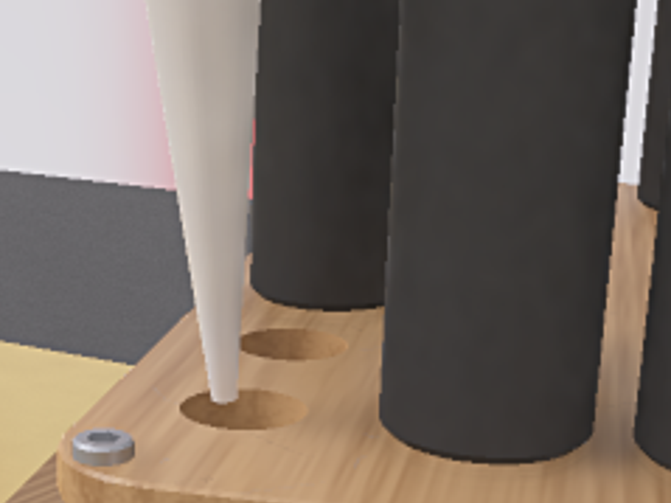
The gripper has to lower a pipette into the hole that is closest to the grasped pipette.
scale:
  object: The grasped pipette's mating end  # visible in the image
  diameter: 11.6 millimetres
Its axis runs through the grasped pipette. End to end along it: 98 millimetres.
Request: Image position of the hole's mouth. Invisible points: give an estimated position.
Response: (243, 408)
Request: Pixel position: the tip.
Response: (224, 398)
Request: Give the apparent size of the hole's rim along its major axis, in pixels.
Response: 128
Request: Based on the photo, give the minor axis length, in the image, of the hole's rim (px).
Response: 41
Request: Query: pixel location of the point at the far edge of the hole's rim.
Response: (243, 388)
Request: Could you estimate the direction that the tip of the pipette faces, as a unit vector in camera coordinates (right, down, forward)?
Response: [0.07, 0.93, 0.36]
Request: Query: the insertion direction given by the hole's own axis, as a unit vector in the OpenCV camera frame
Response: [0.00, 0.94, 0.33]
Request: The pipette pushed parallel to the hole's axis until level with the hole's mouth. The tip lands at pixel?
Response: (223, 423)
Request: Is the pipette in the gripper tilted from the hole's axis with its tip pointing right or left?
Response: right
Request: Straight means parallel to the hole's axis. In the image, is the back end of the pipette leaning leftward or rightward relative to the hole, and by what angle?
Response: Leftward, 4°
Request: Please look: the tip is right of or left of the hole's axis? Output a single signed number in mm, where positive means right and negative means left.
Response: -2
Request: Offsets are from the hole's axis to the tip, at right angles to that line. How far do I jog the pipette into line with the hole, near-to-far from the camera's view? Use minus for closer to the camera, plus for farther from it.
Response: +4 mm
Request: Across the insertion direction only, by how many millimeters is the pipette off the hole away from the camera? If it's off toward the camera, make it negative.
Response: -4 mm
